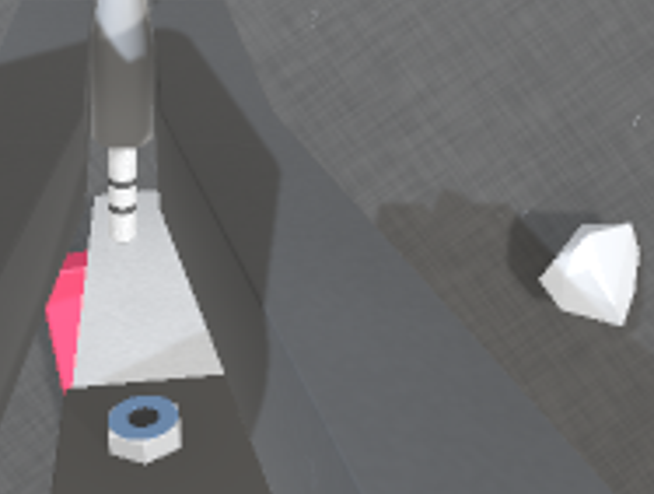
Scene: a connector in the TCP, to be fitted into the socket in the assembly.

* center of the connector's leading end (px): (122, 237)
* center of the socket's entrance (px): (143, 417)
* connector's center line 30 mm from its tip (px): (122, 10)
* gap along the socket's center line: 2.45 cm
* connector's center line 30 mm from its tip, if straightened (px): (95, 0)
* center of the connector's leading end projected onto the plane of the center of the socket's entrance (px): (143, 423)
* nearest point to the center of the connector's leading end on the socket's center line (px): (122, 232)
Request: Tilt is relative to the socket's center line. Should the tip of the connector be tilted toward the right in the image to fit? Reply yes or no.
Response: yes
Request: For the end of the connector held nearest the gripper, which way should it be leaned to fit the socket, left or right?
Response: left
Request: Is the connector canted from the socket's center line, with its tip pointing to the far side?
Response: yes
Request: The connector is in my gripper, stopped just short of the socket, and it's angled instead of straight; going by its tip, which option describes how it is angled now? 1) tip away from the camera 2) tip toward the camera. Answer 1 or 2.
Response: 1
